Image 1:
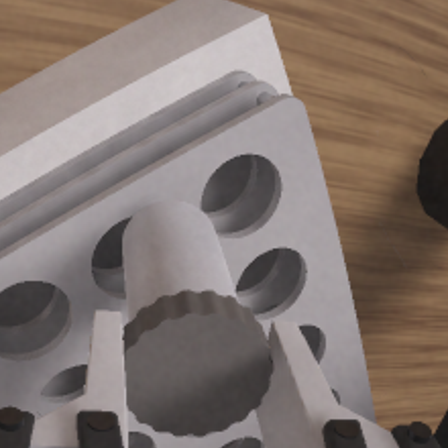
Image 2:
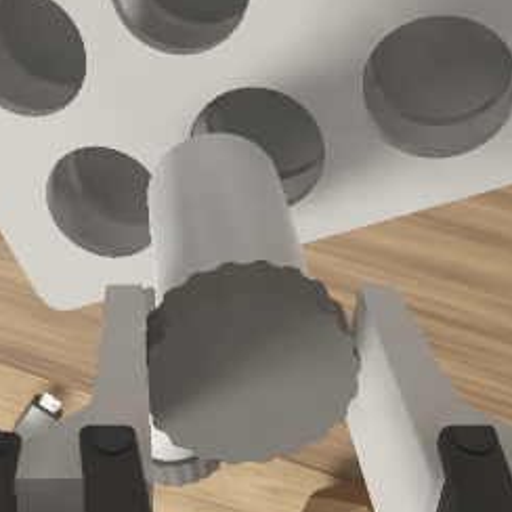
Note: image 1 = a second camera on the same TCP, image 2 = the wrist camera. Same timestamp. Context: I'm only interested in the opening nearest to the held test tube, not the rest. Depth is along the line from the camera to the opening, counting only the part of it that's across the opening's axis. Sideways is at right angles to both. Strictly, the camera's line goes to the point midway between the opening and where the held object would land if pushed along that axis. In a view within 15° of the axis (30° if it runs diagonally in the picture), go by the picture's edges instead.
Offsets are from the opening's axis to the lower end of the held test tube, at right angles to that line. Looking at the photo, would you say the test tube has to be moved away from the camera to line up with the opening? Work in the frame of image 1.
Yes
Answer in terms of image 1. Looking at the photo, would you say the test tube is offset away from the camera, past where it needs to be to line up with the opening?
No
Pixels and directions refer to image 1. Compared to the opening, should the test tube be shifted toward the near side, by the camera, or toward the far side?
Toward the far side, 1.0 mm.
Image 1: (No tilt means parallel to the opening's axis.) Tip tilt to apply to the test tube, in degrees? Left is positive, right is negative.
+14°
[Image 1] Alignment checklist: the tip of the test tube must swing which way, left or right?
left
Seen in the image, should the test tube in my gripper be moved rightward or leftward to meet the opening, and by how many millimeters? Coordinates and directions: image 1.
Leftward, 10.3 mm
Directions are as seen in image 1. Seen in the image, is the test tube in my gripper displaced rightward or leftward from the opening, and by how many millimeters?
Rightward, 10.3 mm
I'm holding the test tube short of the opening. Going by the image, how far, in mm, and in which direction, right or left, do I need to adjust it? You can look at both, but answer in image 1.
10.3 mm, left
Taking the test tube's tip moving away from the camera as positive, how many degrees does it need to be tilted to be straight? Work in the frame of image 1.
-12°
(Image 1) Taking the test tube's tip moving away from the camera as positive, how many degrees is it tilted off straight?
12°
